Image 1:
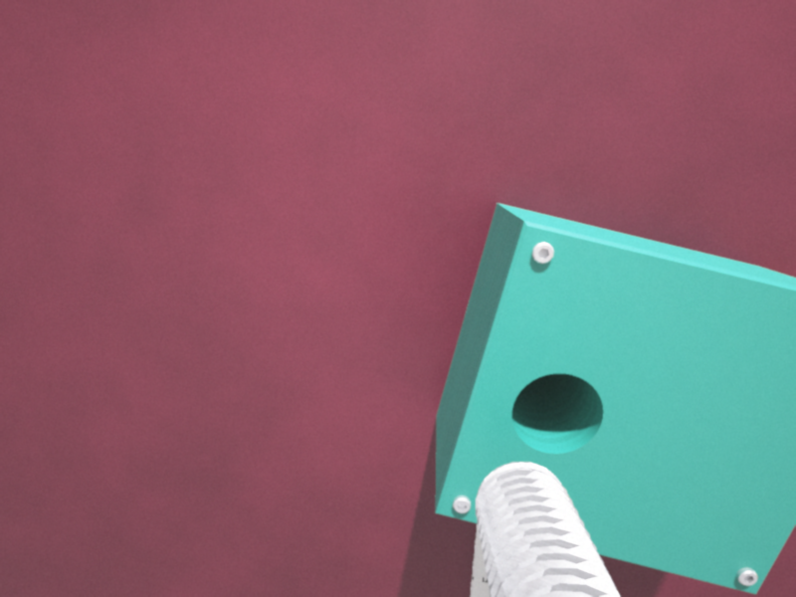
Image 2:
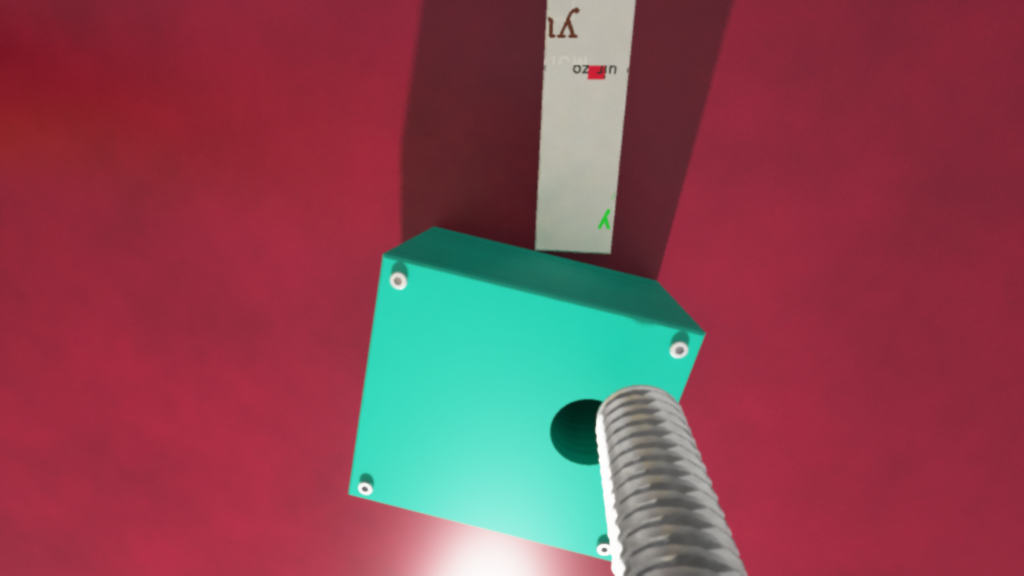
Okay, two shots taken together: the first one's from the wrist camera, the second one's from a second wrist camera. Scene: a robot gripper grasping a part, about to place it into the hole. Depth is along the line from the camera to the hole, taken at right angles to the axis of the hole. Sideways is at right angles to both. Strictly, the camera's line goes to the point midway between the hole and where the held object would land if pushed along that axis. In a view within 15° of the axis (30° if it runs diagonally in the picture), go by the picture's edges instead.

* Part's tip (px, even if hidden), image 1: (520, 502)
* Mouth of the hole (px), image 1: (557, 414)
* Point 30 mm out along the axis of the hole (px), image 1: (597, 500)
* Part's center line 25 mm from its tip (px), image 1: (549, 587)
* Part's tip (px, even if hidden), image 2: (638, 417)
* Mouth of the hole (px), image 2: (588, 432)
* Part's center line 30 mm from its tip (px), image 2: (668, 536)
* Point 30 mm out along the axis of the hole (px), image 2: (600, 519)
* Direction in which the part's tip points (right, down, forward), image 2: [0.10, -0.39, 0.92]
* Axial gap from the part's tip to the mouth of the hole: 13.7 mm
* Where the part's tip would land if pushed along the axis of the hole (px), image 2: (628, 388)
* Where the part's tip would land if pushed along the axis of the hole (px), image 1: (511, 464)

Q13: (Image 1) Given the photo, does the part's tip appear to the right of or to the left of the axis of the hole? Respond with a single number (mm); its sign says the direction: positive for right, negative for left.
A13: -14.1

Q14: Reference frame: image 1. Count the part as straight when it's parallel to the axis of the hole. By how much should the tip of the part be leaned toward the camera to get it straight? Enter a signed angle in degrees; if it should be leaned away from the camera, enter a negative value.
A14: 6.2°

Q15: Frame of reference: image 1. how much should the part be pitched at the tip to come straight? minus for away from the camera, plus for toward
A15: +6.2°

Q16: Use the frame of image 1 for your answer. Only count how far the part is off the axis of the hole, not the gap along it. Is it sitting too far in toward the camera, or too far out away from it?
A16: Too far out away from it

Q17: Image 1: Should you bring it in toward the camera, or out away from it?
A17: In toward the camera
